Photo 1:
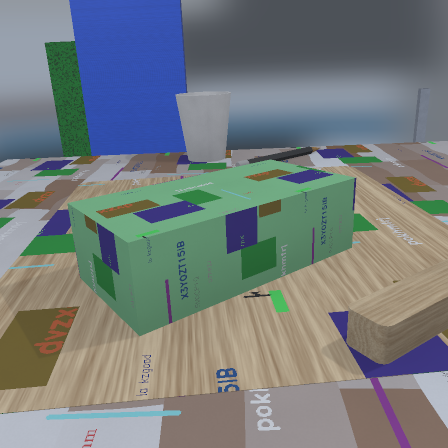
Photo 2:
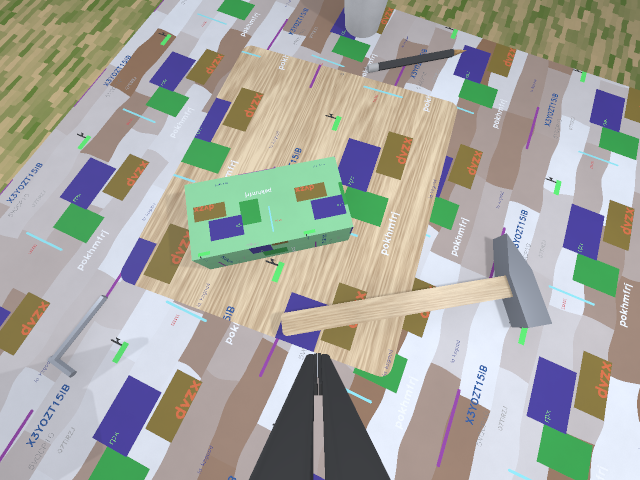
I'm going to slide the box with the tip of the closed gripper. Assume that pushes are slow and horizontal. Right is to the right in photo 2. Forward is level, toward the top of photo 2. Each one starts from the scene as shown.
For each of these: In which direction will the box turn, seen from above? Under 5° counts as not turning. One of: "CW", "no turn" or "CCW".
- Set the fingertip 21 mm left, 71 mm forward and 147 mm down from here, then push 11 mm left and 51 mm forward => CCW
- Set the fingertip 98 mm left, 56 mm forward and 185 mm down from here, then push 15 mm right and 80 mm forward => CW
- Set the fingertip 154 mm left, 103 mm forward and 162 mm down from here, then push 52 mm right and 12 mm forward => no turn
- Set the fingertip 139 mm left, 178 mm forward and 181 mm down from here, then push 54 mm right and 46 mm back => CCW
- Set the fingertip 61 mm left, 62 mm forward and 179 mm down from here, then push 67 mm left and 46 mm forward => CW
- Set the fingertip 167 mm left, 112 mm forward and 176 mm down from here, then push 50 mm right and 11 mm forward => no turn
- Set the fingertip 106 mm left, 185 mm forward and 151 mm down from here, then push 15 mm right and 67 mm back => CCW
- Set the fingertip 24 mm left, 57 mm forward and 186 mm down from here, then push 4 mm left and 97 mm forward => CCW
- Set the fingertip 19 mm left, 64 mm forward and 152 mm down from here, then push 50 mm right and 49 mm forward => CCW
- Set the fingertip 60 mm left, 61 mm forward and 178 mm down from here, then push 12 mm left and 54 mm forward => CW
